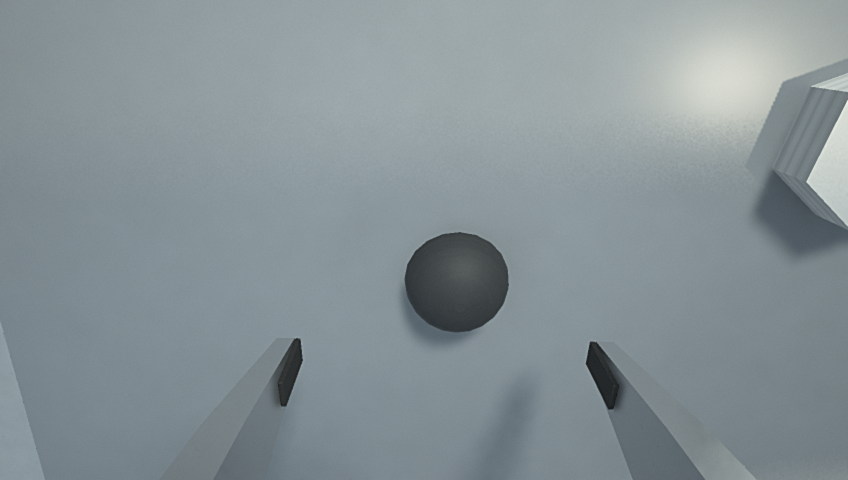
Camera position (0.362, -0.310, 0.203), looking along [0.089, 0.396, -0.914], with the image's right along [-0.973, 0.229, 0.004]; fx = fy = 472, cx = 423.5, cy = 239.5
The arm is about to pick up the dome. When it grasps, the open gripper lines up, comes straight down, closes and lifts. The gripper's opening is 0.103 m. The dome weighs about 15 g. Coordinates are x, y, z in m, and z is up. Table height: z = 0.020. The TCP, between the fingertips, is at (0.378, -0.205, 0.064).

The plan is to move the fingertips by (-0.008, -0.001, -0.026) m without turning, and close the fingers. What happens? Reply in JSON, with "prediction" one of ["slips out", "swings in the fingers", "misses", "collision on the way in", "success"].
{"prediction": "slips out"}

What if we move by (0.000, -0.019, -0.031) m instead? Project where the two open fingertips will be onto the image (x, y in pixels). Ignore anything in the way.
(304, 264) and (558, 268)

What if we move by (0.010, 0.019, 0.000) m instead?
(294, 394) and (566, 397)

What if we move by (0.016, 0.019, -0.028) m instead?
(296, 352) and (533, 354)

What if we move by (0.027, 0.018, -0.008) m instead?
(258, 386) and (518, 388)

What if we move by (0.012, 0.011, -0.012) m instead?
(288, 359) and (549, 362)

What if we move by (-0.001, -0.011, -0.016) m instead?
(305, 299) and (574, 303)

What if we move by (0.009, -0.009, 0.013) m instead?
(258, 356) and (570, 360)
